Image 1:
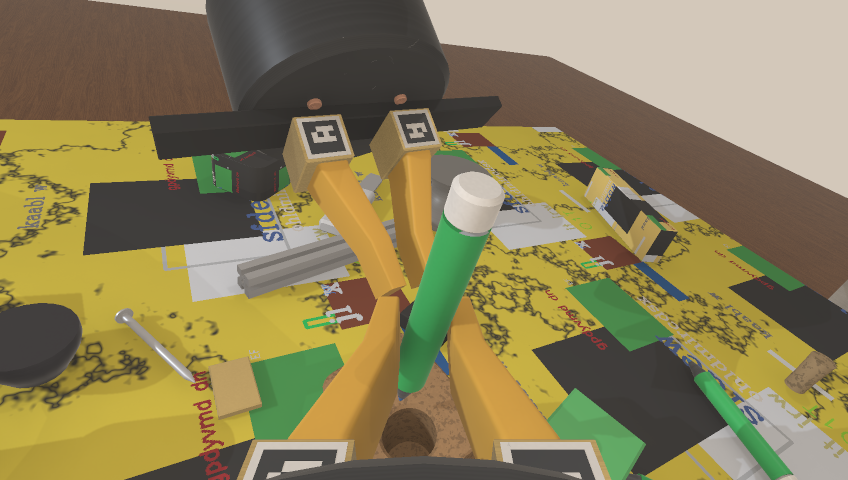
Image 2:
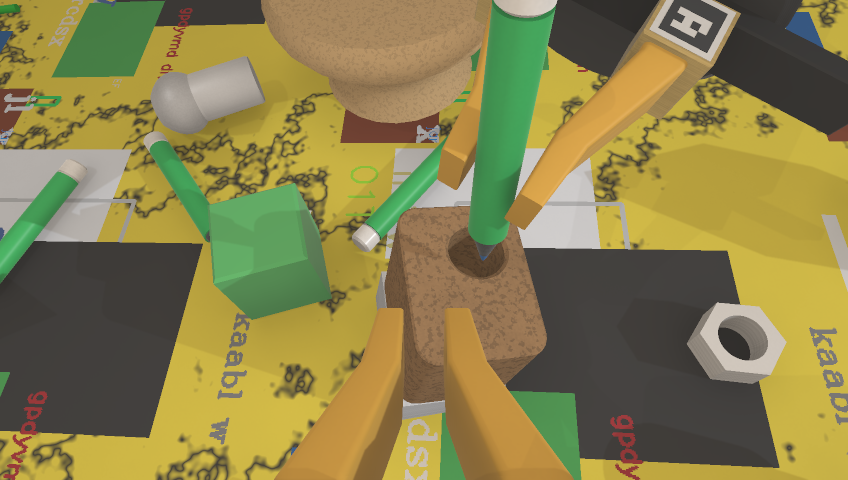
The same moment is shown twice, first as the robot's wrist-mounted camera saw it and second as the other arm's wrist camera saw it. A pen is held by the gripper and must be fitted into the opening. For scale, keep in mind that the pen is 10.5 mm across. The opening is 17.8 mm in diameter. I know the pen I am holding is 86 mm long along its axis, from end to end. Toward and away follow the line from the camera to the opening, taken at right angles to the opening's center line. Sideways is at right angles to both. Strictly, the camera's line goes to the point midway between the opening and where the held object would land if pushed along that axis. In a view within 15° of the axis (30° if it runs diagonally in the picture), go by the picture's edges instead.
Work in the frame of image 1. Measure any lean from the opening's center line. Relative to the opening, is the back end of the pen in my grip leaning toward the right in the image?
Yes
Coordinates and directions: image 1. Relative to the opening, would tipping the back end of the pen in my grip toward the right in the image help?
No
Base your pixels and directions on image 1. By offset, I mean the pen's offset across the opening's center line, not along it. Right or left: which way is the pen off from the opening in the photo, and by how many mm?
Left, 2.9 mm
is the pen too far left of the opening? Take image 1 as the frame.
yes
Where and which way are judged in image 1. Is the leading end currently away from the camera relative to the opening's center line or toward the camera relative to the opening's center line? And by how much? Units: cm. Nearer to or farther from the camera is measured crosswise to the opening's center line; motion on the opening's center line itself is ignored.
away, 0.71 cm
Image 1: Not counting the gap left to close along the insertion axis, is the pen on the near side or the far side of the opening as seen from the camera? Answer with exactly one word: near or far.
far
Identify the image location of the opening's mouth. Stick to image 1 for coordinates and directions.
[409, 432]
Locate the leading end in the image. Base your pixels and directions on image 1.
[400, 399]
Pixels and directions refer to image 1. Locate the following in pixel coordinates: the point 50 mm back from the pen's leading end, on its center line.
[436, 302]
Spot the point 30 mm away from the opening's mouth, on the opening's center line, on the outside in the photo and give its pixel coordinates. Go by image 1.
[410, 386]
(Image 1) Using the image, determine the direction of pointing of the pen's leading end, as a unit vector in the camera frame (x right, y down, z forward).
[-0.21, 0.71, 0.67]
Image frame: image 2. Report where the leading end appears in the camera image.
[483, 258]
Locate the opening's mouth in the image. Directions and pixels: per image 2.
[477, 249]
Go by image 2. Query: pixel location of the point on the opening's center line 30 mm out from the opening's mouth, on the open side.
[505, 193]
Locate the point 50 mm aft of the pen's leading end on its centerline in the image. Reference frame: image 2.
[504, 127]
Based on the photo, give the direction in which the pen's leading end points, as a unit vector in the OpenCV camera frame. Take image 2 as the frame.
[0.00, 0.57, 0.82]
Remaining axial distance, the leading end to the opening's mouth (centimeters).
0.84 cm
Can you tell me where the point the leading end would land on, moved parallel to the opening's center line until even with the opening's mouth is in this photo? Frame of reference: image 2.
[476, 272]
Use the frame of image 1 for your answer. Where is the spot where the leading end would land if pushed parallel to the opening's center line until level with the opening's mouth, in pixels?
[400, 411]
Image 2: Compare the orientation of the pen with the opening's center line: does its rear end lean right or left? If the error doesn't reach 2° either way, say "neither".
left
